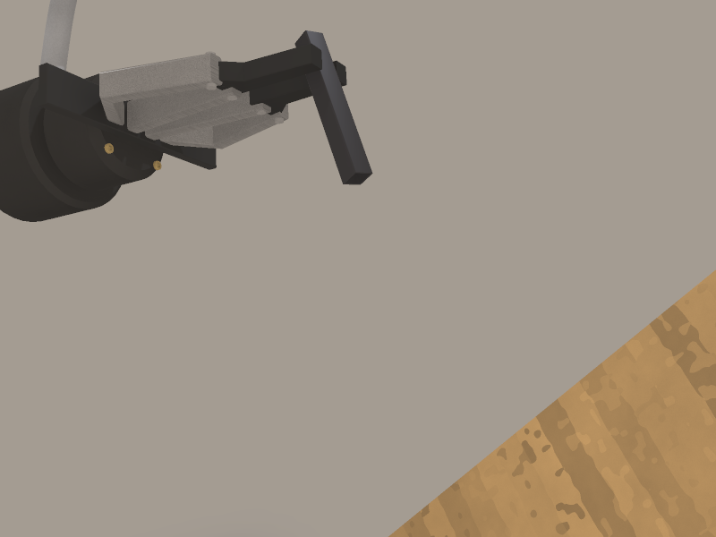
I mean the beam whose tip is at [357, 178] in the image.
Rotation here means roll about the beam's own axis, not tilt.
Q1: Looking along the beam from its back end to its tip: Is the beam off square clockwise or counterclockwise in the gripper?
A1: clockwise

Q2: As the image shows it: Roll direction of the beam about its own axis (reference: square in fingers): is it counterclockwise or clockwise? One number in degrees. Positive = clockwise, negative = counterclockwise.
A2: -24

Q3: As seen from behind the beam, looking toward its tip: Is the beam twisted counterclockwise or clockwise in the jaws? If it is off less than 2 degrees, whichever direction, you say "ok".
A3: clockwise
